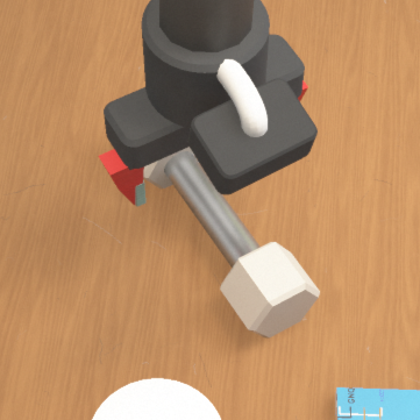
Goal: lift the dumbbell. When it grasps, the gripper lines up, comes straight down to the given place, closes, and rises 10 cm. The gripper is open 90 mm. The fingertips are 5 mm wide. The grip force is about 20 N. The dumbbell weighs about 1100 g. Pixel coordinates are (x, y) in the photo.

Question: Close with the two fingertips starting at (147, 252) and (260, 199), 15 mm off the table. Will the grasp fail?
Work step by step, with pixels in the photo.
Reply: Way in: clear.
The fingers overlap it by 22 mm from their tips.
Width at the pads: 23 mm
Once gripped, the pads press on it head-on.
Weight: about 1100 g
Center of mass: (215, 214), 1 mm horizontally from the middle of where it's gripped
The pads can hold that.
Answer: No
